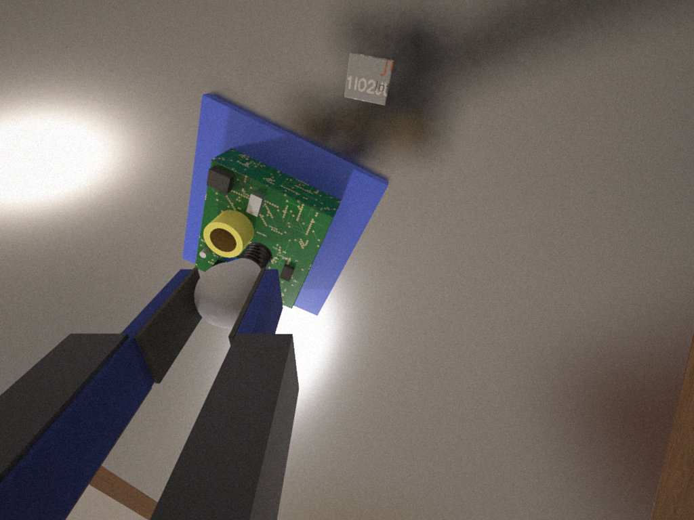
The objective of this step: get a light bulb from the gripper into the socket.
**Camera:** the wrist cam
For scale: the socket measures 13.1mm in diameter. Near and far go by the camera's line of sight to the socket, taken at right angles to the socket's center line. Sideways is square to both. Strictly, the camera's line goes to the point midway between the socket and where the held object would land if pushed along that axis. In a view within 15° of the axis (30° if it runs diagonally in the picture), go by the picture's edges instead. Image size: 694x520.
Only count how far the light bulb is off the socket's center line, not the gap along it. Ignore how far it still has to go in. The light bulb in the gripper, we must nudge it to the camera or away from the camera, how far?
Away from the camera, 17.5 mm.

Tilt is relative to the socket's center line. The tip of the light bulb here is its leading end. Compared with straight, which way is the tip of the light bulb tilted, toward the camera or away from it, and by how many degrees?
Toward the camera, 2.5°

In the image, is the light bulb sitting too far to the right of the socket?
Yes

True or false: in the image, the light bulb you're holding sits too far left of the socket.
False
